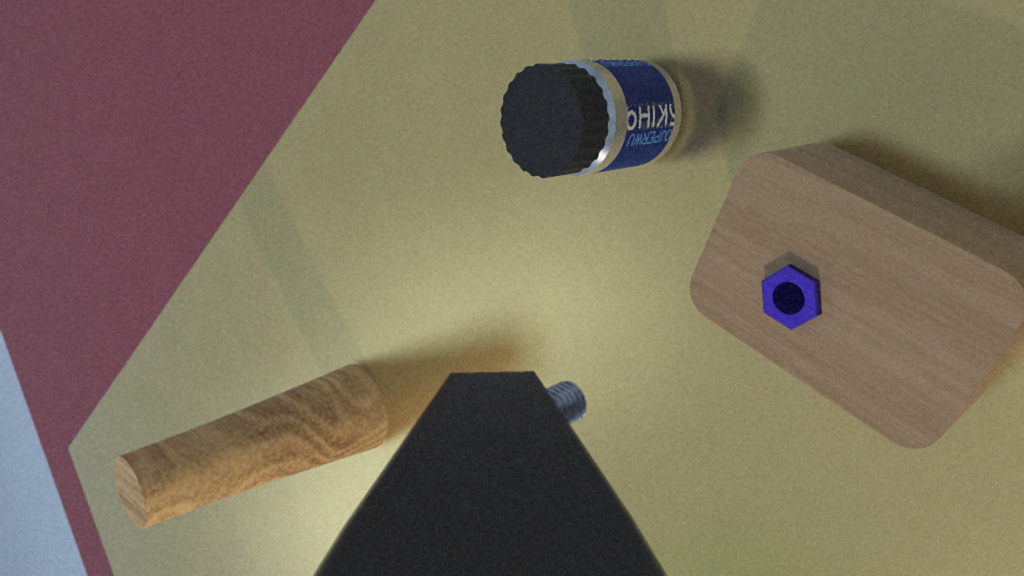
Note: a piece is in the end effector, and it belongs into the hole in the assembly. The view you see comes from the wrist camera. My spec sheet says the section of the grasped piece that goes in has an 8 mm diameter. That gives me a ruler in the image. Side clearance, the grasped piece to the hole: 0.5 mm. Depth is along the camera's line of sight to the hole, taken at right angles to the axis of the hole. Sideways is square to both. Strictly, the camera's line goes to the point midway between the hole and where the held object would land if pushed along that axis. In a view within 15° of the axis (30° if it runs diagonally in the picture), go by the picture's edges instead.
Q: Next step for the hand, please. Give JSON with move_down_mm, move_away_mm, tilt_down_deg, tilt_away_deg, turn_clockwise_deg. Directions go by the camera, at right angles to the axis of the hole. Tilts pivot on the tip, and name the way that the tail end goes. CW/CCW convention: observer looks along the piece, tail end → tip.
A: {"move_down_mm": 0.0, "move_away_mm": 0.0, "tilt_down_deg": 0, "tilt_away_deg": 0, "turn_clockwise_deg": 0}
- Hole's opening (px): (788, 298)
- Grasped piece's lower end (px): (571, 400)
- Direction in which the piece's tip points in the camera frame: [0.70, -0.21, 0.69]
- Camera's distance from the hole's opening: 22.0 cm
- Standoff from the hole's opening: 88.5 mm
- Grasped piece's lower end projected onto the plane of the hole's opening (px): (788, 298)
